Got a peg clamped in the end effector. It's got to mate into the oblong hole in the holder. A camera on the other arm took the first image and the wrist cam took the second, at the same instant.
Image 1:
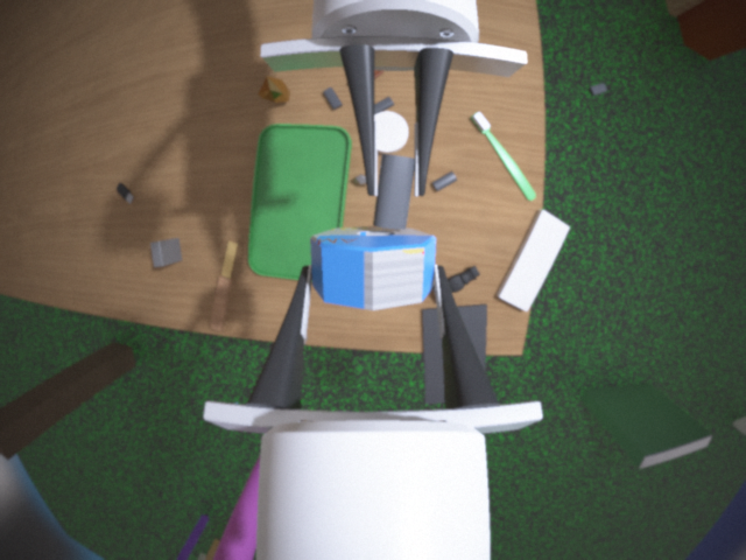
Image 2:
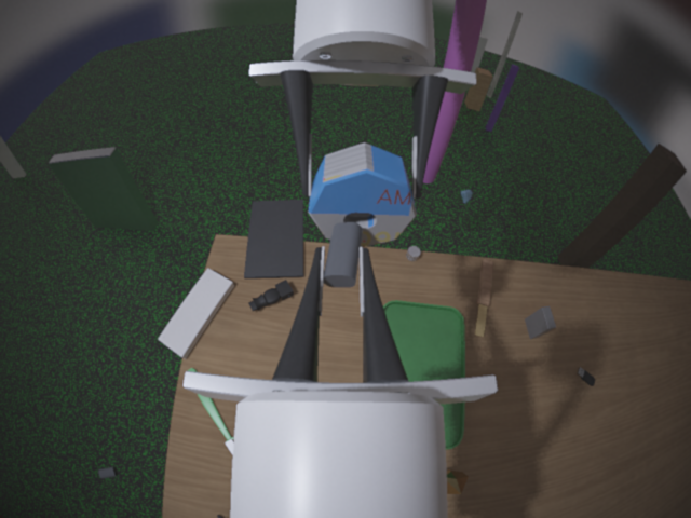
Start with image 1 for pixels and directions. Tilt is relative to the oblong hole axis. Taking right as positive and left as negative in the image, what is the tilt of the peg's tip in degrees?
-7°

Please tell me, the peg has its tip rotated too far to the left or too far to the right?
Too far to the left.

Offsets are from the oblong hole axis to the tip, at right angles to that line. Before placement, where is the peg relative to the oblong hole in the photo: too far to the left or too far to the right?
It's too far to the right.

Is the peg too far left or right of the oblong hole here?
right

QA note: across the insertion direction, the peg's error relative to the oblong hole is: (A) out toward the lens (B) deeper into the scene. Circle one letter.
B
